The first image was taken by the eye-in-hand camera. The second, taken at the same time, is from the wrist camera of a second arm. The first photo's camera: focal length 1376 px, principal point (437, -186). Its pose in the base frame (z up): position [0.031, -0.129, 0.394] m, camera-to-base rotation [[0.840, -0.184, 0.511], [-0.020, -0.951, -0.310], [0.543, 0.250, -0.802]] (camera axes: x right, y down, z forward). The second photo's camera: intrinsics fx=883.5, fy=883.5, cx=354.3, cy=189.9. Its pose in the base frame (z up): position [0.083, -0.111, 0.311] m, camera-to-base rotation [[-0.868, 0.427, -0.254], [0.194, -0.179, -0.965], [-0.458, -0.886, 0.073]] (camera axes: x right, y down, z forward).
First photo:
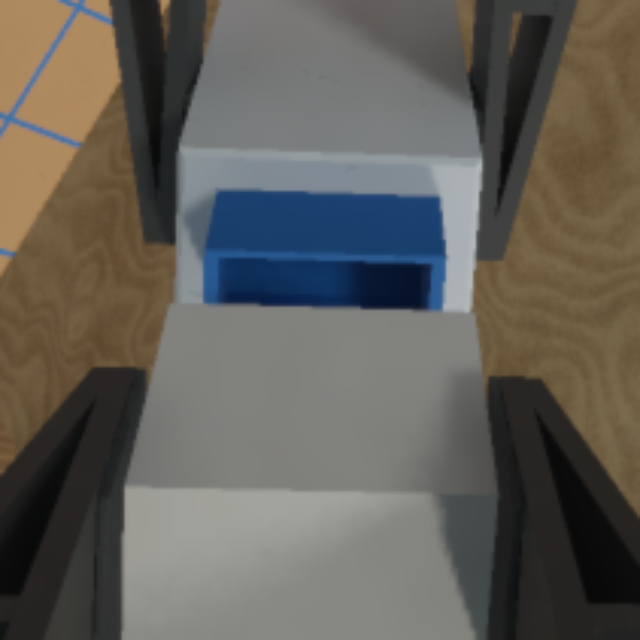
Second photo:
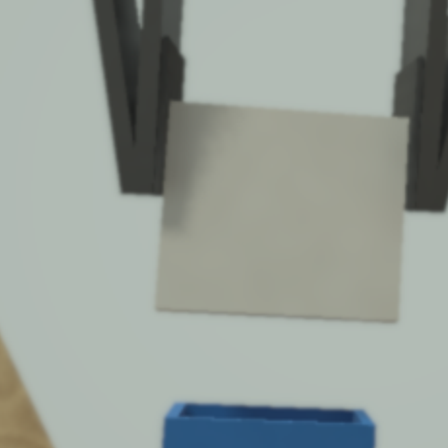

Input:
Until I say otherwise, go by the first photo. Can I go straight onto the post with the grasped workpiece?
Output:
Yes. It's lined up and straight, so guide it straight on.
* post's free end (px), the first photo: (323, 310)
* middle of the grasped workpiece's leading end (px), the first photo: (319, 384)
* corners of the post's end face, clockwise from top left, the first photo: (204, 249), (446, 257), (438, 369), (200, 363)
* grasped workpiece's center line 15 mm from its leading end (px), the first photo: (312, 516)
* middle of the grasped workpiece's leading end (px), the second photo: (276, 314)
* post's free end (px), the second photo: (270, 413)
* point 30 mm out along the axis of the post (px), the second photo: (287, 136)
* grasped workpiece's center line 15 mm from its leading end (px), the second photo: (285, 177)
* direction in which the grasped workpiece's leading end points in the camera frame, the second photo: [-0.05, 0.99, -0.11]
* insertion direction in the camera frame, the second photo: [-0.05, 0.99, -0.11]
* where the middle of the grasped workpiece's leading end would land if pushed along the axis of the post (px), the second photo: (270, 413)
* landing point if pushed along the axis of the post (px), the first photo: (323, 310)

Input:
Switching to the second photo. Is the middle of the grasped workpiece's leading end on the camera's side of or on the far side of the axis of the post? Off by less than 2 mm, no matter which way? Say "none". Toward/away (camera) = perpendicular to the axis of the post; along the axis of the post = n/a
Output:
none
